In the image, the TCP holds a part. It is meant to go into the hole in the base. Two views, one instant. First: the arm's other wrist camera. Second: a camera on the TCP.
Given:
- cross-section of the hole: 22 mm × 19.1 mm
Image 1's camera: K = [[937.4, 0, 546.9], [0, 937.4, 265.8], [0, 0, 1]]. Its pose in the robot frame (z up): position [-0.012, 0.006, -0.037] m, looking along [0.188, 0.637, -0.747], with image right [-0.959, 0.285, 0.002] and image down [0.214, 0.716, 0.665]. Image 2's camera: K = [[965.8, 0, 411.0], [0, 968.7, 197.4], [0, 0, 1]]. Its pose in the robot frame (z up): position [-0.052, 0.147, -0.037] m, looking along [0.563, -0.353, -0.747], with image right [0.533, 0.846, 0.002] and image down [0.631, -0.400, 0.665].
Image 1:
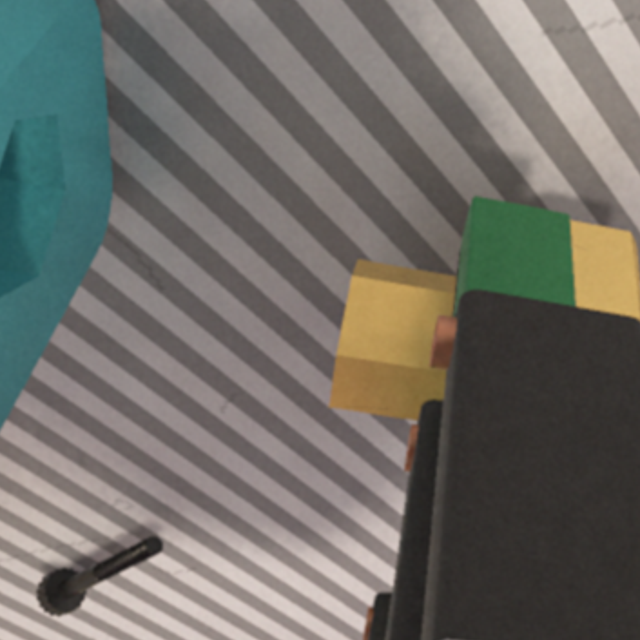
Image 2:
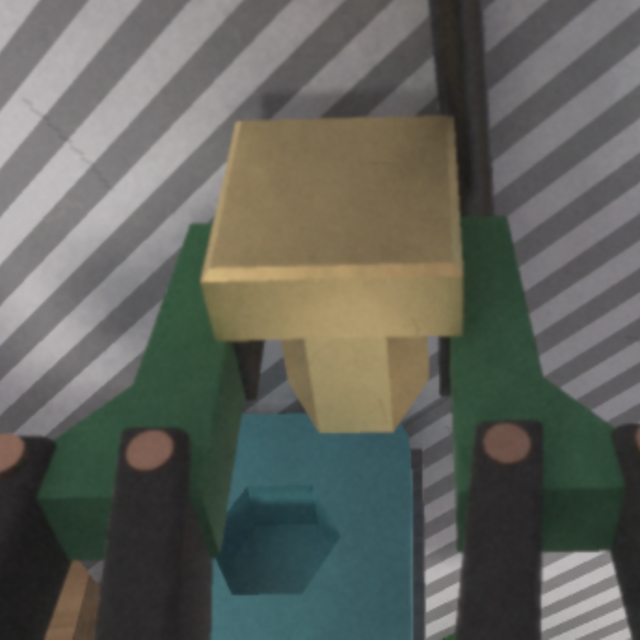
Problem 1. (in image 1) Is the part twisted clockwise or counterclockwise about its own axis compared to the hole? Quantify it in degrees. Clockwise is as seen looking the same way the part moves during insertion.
0°

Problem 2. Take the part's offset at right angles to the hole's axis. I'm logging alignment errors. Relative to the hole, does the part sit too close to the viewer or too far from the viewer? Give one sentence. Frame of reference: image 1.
It sits too far from the viewer.

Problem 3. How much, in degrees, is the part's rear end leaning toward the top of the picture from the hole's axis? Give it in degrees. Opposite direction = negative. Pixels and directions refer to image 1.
0

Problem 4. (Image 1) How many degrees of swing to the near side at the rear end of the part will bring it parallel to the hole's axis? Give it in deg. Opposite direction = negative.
0
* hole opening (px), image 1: (27, 203)
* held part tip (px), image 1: (343, 331)
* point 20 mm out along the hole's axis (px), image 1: (216, 237)
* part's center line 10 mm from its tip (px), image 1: (420, 343)
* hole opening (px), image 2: (273, 537)
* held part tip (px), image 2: (358, 380)
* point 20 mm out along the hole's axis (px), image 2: (256, 468)
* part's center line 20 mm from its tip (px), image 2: (348, 283)
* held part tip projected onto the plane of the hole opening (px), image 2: (372, 512)
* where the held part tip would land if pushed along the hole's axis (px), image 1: (56, 283)

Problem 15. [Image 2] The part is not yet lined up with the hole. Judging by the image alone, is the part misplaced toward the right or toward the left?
Toward the right

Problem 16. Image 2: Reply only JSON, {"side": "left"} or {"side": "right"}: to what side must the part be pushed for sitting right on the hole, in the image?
{"side": "left"}
